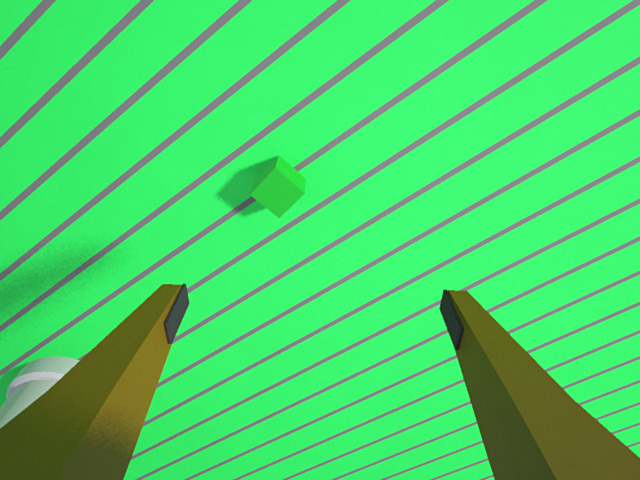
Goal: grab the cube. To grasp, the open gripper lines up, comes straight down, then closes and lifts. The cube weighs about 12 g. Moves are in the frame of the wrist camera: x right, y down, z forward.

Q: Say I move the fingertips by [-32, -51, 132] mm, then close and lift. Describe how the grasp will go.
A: It's held firmly, and lifts cleanly.

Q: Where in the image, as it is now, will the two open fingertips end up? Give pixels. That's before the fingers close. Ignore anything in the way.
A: [204, 186] and [328, 188]

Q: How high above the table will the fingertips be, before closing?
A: 15 mm

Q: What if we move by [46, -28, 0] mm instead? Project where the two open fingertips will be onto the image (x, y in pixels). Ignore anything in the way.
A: [336, 204] and [588, 210]

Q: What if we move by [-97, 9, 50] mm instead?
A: [0, 299] and [184, 303]

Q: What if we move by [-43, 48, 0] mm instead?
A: [48, 446] and [302, 451]

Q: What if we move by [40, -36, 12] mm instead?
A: [315, 182] and [547, 188]

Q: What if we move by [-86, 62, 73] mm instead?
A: [59, 401] and [221, 404]

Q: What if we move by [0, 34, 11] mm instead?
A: [198, 390] and [431, 394]
